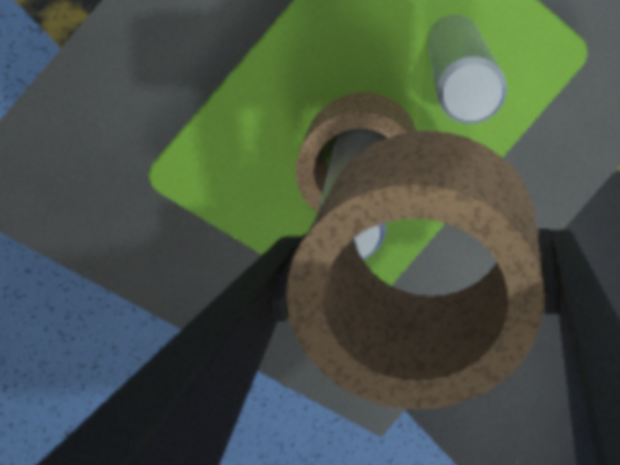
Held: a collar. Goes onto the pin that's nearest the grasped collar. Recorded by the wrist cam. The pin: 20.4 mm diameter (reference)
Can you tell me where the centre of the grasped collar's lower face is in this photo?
x=430, y=228

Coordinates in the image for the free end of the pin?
x=472, y=92

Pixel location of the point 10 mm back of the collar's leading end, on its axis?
x=423, y=262

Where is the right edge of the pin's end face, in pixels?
x=501, y=85

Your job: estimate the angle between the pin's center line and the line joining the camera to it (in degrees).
22

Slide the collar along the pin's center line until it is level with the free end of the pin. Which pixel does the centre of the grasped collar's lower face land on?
x=421, y=129

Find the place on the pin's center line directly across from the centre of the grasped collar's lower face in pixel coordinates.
x=502, y=176

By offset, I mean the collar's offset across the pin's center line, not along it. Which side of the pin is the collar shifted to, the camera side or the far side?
The far side, 7.1 mm.

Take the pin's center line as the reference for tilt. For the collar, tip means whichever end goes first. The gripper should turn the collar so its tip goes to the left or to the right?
So the tip goes to the left.

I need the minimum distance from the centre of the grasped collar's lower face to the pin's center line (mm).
17.9
